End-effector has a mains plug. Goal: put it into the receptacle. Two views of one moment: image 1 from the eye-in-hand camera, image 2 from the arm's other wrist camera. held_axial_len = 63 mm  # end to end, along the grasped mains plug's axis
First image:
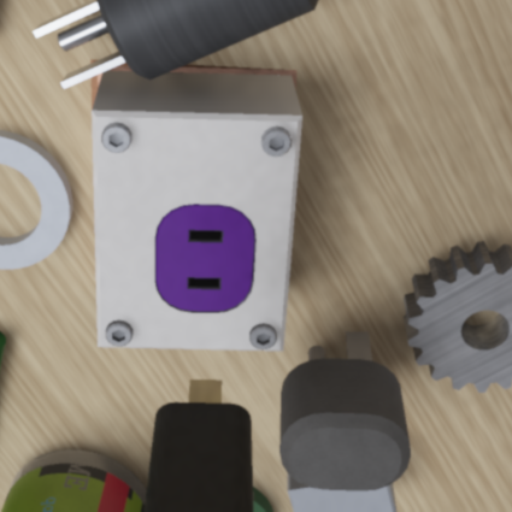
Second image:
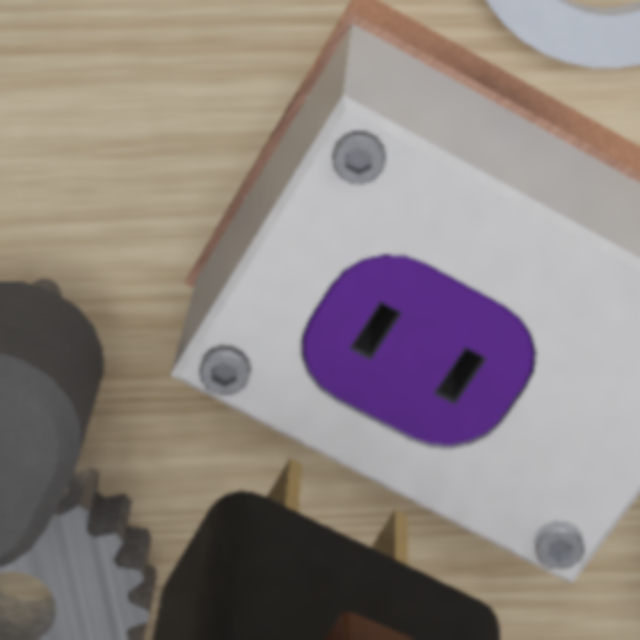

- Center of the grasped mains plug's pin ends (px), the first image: (205, 407)
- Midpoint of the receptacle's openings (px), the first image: (204, 260)
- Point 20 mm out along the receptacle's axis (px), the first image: (205, 305)
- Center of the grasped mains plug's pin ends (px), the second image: (334, 507)
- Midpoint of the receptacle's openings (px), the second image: (418, 353)
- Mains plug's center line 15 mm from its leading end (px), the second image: (331, 589)
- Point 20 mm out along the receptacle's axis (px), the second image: (416, 435)
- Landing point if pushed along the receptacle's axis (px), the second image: (350, 319)
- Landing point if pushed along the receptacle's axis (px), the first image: (204, 296)
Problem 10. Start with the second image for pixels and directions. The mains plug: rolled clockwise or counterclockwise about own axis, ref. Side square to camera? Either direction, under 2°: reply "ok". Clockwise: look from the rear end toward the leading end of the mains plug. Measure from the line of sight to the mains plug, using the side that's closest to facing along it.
Clockwise
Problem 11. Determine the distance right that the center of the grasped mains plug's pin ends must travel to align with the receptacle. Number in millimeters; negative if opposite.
8.8
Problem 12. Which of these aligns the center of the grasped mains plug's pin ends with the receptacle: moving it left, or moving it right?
Right
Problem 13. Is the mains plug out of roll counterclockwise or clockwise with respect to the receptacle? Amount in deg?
1° counterclockwise
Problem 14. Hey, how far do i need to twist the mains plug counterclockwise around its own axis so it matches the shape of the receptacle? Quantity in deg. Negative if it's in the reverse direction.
-1
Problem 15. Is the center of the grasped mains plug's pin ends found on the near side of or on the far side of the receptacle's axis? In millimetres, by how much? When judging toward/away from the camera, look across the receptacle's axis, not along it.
4.4 mm to the near side
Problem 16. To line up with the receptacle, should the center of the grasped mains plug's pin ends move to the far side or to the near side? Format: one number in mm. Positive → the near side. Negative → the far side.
-4.4
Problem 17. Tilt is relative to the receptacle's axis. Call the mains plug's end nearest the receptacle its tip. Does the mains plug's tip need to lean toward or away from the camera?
It needs to lean toward the camera.
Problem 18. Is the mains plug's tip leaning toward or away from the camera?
It's leaning away from the camera.
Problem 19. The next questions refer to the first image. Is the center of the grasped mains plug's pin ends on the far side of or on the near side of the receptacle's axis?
Far side
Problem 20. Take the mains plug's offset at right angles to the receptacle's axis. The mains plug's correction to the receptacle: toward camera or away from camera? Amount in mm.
Toward camera, 9.9 mm.
